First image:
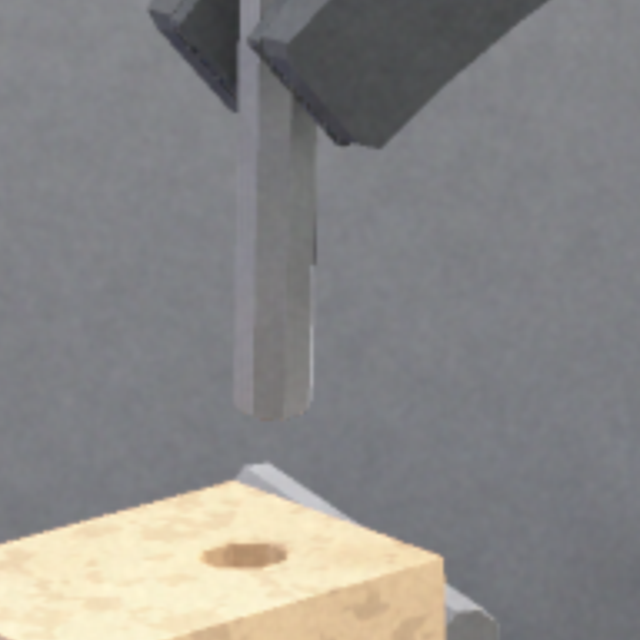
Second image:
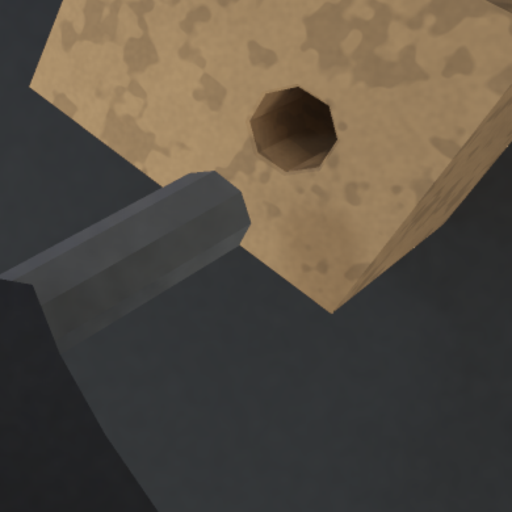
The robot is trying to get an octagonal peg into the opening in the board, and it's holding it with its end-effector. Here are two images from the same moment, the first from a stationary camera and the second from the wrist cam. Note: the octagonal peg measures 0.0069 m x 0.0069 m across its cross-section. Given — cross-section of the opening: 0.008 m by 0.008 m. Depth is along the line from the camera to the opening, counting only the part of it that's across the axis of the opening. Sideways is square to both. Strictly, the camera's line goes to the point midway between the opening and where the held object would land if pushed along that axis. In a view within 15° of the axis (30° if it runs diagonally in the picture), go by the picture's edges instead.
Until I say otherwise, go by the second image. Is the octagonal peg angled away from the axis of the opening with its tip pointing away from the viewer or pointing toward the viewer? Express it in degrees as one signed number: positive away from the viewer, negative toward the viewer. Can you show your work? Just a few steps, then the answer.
Tip at (215, 207)
10 mm back along its center line: (136, 253)
If it were straight, that would be at (151, 243)
The difference has a component of 19.5 px away from the viewer
At about 9.76 px/mm, that's 19.5 / 9.76 = 2.0 mm
Its rear end leans asin(2.0 / 10) = 12° that way, so its tip points toward the viewer
Answer: -12

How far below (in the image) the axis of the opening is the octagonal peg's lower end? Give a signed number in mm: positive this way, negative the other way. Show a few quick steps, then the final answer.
Tip at (215, 207), opening at (290, 130)
Gap along the axis ≈ 14.9 mm
Pushed straight in, it lands at (295, 164)
Its miss has a component of 31.9 px toward the bottom of the picture
Scale that way ≈ 10.48 px/mm
Offset = 31.9 / 10.48 = 3.0 mm
Answer: 3.0

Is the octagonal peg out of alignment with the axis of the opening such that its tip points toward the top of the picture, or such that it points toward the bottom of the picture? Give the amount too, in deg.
Up, 1 degree
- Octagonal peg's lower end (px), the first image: (272, 402)
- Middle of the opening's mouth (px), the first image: (244, 554)
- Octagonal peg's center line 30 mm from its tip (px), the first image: (279, 102)
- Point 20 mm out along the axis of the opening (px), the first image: (235, 348)
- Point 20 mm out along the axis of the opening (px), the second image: (177, 187)
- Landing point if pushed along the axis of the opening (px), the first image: (278, 555)
